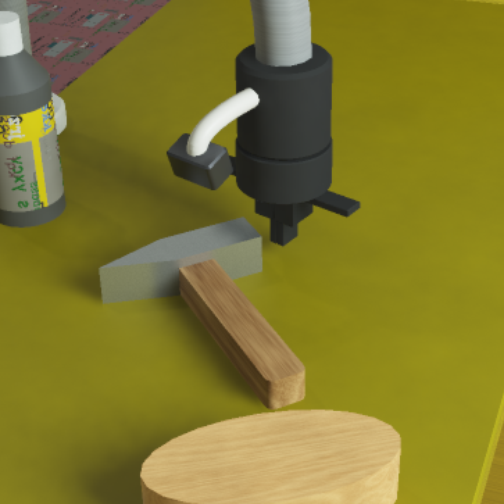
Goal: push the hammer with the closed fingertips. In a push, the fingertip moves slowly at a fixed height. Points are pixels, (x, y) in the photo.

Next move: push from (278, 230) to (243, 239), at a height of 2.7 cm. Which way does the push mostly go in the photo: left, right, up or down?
left

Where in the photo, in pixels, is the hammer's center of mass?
(196, 265)

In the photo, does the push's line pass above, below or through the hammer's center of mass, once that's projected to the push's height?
Through it

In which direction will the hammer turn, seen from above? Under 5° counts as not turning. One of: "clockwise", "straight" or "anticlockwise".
straight
